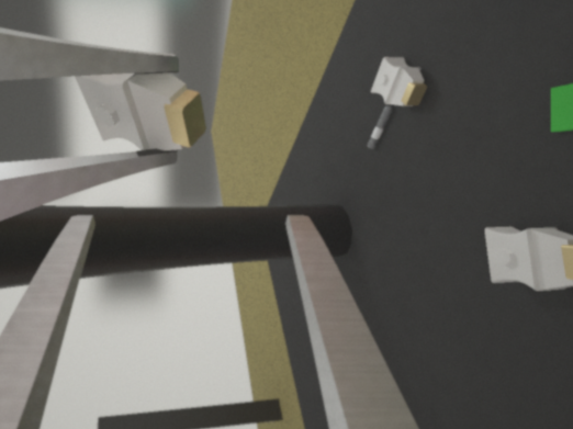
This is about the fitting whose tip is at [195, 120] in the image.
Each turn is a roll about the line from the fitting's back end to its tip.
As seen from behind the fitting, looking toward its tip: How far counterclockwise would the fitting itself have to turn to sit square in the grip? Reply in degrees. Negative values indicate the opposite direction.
20

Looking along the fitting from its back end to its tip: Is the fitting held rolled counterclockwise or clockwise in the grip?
Clockwise

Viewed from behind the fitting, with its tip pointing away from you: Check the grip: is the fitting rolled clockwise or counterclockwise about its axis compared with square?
Clockwise

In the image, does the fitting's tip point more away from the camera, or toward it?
Toward

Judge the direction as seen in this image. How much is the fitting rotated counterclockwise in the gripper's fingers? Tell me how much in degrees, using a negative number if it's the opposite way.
20
